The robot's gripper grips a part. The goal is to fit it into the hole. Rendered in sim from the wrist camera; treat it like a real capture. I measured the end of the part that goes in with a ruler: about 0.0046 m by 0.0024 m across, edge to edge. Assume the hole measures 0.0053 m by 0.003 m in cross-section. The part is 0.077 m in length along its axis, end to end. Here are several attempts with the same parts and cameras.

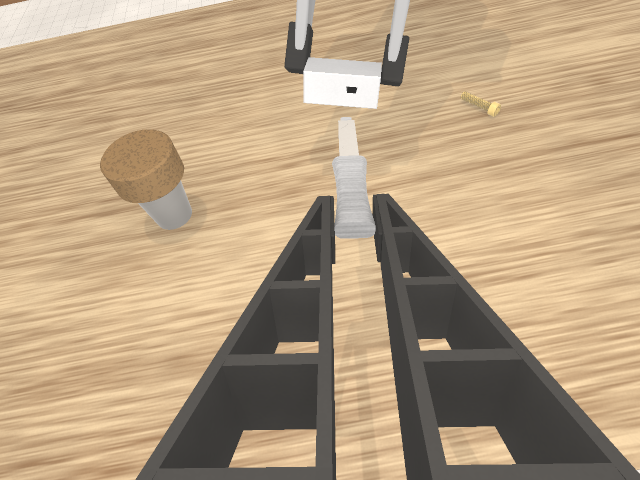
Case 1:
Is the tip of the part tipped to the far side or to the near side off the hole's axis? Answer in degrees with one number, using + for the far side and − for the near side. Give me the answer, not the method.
5.6

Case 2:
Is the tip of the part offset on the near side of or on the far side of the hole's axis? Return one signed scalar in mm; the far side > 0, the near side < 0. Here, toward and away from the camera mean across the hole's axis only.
3

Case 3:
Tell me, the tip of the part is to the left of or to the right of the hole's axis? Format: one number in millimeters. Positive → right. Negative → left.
-1

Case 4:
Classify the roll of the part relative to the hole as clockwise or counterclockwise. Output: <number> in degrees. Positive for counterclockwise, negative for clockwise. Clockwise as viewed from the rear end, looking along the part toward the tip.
4.6

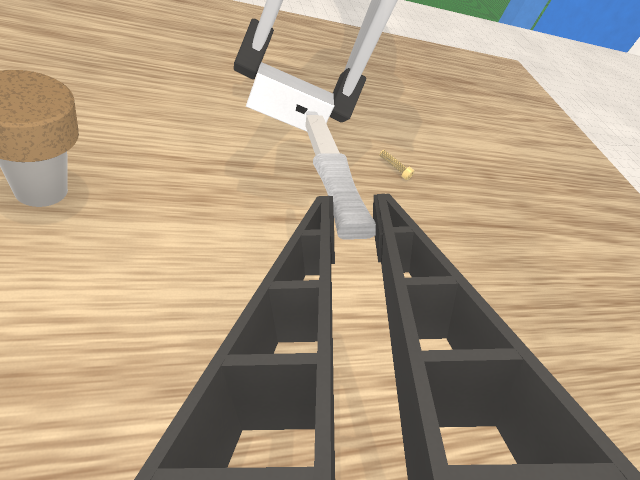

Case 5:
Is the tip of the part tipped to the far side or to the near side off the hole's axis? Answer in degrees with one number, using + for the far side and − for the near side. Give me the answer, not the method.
-4.1

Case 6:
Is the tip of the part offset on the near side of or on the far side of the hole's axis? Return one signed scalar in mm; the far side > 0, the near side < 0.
-1

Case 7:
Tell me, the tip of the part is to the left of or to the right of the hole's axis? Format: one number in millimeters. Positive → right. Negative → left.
4

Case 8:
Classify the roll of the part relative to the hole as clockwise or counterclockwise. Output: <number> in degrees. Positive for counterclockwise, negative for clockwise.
17.1

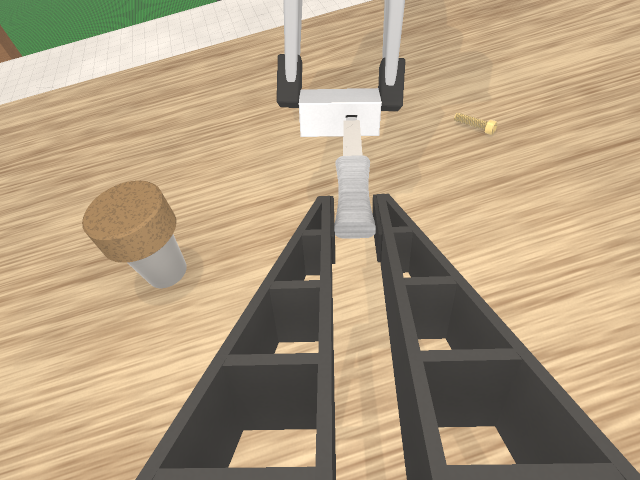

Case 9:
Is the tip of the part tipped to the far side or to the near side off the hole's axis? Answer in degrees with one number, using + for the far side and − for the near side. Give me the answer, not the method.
0.2

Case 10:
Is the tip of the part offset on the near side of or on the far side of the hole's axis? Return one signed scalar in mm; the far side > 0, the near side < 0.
0

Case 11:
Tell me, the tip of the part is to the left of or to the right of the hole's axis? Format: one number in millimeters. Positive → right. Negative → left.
0

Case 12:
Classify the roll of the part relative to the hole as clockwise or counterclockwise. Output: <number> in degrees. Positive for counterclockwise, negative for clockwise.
1.6

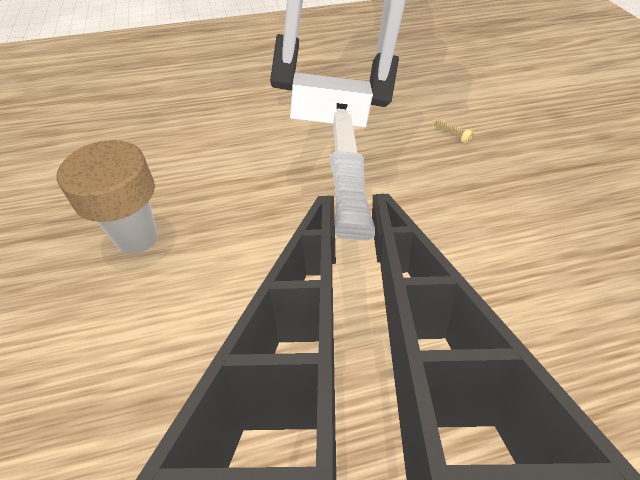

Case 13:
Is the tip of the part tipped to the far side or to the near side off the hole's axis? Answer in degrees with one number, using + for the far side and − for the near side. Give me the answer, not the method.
-3.3

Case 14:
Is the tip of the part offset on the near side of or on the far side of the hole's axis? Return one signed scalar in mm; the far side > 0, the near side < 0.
-2

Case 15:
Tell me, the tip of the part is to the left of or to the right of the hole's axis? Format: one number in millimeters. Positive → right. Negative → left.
0

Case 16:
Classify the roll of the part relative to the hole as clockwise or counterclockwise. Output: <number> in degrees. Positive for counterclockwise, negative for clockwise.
-0.4

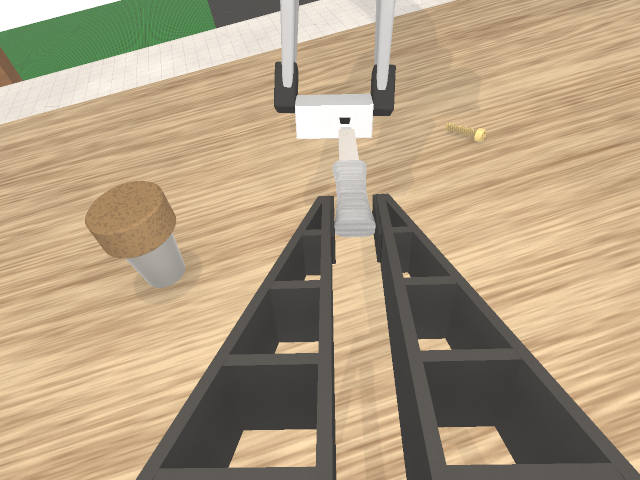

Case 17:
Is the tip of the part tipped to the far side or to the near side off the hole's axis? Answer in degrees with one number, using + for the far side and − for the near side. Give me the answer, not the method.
0.0

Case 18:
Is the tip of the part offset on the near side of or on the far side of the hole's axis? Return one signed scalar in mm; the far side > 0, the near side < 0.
0

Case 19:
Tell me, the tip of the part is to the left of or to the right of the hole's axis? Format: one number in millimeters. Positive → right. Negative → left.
0

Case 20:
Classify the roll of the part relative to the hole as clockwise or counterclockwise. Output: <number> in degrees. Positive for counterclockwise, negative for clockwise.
0.0

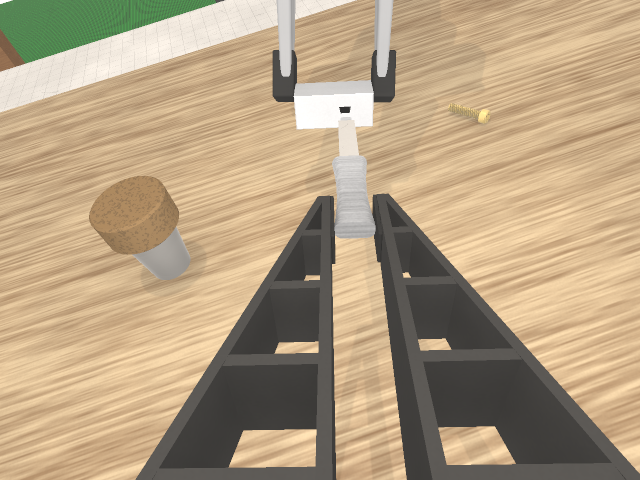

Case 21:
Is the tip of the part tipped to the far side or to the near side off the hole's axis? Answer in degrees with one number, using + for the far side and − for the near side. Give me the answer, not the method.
0.0

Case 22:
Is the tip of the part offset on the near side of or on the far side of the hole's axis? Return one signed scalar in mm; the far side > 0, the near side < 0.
0

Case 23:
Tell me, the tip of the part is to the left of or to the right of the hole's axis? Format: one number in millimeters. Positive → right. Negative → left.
0

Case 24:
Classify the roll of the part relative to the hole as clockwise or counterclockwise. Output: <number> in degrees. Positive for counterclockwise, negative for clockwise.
0.0

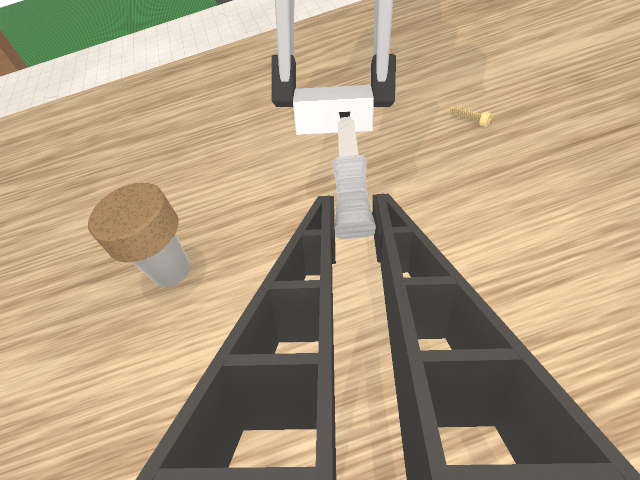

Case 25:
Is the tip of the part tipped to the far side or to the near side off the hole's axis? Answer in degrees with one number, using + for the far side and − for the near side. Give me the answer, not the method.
0.0

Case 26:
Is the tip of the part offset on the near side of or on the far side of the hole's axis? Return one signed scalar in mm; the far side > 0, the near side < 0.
-1

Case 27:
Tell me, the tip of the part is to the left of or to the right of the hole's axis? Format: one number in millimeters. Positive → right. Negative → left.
0

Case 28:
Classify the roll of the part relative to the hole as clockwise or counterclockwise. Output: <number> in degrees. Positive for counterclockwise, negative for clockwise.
4.2

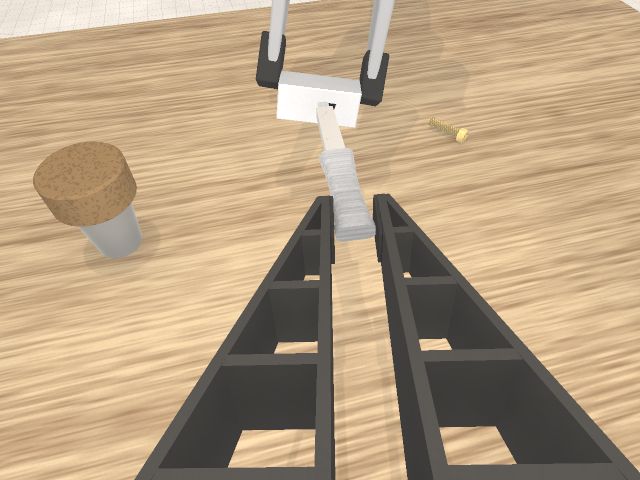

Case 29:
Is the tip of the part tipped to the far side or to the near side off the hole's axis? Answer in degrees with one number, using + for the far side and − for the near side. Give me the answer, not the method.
-5.6

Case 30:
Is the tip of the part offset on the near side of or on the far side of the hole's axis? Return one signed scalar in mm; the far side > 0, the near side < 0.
-3

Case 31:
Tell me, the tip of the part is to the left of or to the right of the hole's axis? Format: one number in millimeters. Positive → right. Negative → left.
-3

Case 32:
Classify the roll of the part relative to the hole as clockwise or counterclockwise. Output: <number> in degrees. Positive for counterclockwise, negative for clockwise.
9.8
